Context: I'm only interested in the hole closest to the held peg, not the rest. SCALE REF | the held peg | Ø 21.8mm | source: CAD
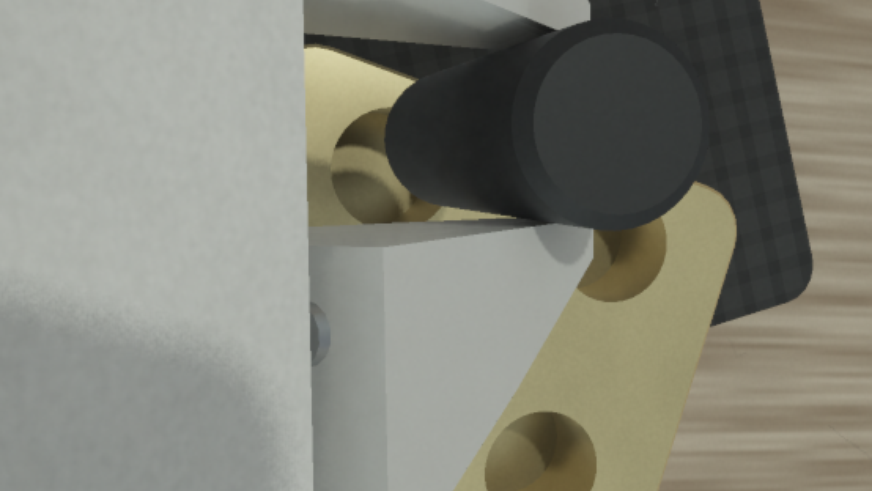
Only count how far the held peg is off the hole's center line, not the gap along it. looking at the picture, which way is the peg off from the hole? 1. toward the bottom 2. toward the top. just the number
2

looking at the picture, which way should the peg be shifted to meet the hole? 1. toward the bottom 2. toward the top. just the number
1

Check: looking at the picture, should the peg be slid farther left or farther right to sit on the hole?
Farther left

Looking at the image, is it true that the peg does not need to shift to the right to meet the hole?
Yes

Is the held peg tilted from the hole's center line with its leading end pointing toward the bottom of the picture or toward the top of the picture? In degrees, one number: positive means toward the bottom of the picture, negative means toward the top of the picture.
0

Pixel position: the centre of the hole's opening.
[393, 169]

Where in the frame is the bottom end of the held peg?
[448, 139]

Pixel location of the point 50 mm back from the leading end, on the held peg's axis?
[542, 131]

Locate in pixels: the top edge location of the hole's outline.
[393, 107]

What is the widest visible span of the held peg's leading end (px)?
112 px

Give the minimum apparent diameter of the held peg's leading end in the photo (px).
109 px

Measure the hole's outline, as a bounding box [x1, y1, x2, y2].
[330, 107, 453, 231]

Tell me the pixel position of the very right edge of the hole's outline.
[453, 169]

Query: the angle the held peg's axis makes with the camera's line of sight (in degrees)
13°

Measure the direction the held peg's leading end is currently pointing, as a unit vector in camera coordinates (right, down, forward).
[-0.31, -0.04, 0.95]

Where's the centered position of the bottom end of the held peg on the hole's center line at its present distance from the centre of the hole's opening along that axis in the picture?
[426, 170]

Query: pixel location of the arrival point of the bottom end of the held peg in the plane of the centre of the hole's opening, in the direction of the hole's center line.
[413, 142]

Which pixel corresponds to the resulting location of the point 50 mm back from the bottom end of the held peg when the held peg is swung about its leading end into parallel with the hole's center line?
[543, 133]
